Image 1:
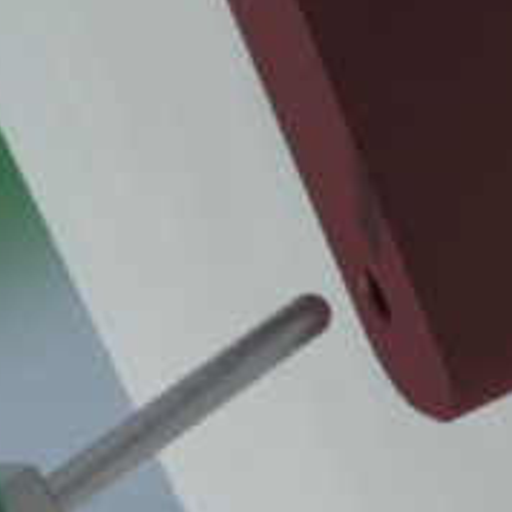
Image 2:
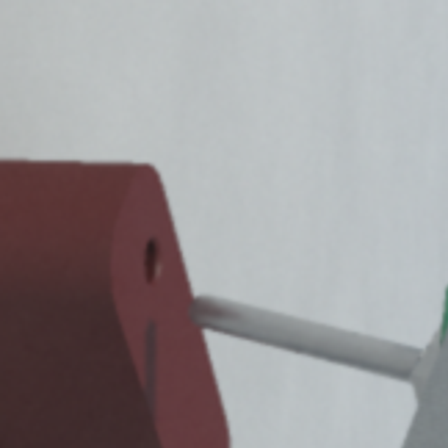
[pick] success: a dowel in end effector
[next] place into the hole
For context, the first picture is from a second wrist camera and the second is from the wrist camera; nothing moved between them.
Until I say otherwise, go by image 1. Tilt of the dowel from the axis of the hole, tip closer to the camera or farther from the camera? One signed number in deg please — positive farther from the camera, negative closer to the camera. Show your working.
If it were straight, the dowel would be seen about 78° from end-on
It's seen about 59° from end-on
Its back end leans 78 - 59 = 19° closer to the camera, so its tip points farther from the camera
So: 19
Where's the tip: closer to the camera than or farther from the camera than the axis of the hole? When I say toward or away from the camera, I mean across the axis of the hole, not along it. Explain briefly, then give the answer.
Image 1: tip at [324, 304], hole at [374, 296]
Image 2: tip at [191, 307], hole at [153, 261]
Let g be the gap along the axis, d the offset away from image 1's camera, and s the offset downward in image 1
s ≈ -1.4 mm
In image 1 it looks 4.0 mm out along the axis: 0.97 g + 0.23 d = 4.0
In image 2 it looks 5.3 mm across the axis (down is positive): -0.83 d - 0.56 s = 5.3
Solving: g = 5.4 mm, d = -5.4 mm
So: Closer
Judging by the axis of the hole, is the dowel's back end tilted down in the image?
Yes
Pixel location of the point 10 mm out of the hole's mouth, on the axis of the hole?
[273, 345]
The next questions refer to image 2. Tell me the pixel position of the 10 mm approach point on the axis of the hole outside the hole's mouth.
[235, 264]
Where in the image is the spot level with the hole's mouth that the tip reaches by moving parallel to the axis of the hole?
[146, 306]
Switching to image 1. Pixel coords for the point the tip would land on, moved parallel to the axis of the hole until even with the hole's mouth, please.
[382, 276]
